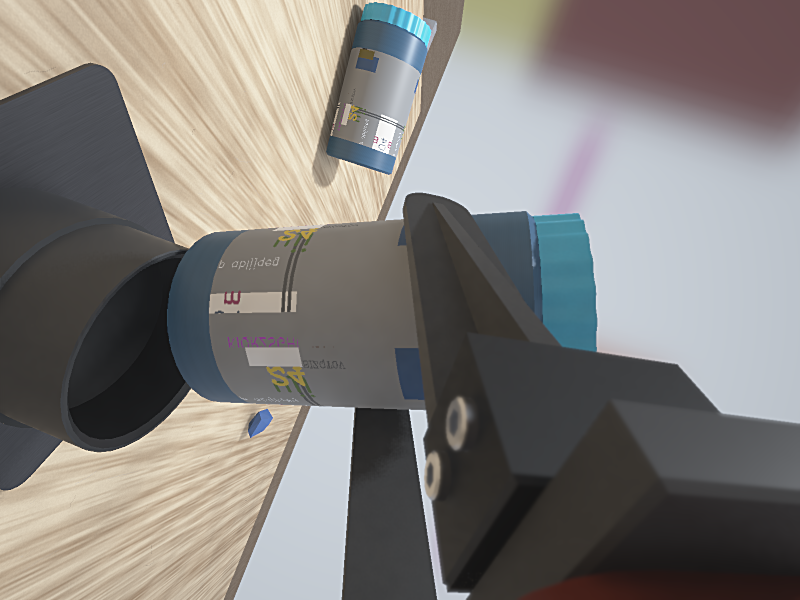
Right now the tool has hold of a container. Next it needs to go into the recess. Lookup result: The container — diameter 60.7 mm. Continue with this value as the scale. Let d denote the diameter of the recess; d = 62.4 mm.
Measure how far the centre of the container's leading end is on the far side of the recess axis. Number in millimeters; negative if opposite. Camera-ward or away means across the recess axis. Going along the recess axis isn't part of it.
+10.1
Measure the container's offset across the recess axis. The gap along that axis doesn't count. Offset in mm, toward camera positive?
-10.1 mm
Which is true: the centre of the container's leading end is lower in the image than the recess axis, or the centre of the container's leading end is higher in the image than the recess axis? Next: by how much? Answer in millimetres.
higher, 18.3 mm
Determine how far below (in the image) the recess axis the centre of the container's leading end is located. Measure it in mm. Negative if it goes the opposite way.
-18.3
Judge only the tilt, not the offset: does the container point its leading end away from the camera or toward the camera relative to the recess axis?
away
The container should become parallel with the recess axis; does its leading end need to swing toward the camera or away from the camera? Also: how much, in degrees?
toward, 13°
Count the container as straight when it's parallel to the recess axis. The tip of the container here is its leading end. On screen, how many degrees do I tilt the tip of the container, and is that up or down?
18°, up
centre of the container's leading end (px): (226, 316)
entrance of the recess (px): (160, 349)
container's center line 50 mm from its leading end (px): (357, 314)
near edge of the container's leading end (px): (168, 295)
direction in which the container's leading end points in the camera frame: [-0.97, 0.02, 0.23]
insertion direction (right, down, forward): [-0.94, -0.33, 0.10]
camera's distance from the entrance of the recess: 16.2 cm
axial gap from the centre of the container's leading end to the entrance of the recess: 10.7 mm
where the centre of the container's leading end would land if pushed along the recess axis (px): (200, 306)
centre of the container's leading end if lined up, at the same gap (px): (189, 360)
